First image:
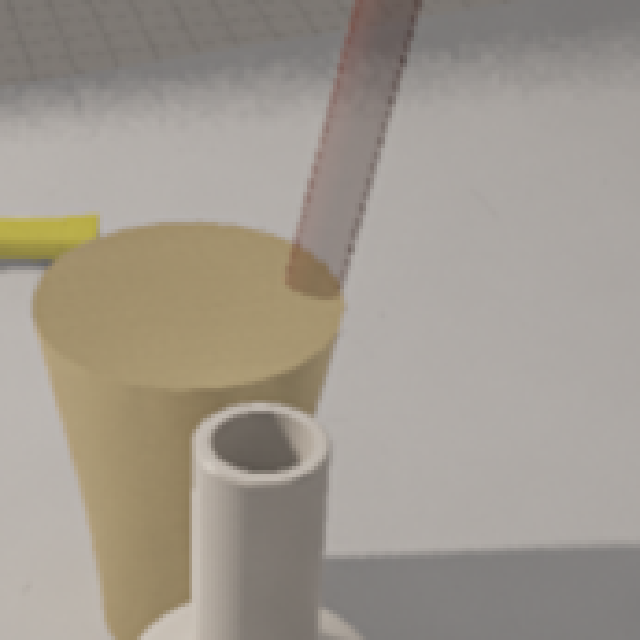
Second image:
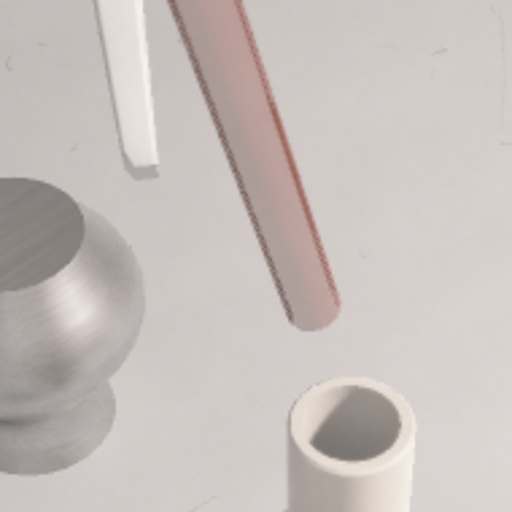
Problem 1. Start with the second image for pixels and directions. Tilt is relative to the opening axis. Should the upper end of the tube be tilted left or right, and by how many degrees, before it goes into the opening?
Right, 10.9 degrees
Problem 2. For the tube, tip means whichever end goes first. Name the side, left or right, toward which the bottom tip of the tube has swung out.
right
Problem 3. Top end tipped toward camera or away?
toward
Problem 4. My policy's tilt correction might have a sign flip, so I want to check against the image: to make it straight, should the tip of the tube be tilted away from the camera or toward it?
The tip should be tilted toward the camera.
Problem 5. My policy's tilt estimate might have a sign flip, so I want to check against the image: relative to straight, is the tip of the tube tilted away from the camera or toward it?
The tip is tilted away from the camera.
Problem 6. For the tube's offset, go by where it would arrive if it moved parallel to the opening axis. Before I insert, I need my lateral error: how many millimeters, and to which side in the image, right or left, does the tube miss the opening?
4 mm, left
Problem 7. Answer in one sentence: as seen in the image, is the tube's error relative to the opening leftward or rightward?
Its error is leftward.
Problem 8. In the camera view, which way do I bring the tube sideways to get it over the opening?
To the right
